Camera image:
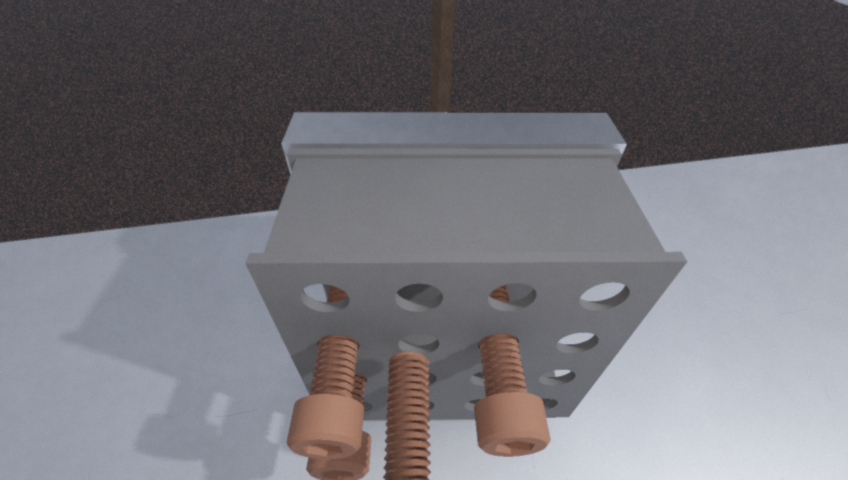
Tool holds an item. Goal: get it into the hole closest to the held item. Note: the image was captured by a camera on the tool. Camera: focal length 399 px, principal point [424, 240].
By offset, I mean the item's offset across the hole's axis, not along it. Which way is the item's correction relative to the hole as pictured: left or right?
Right

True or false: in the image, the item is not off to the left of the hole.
False
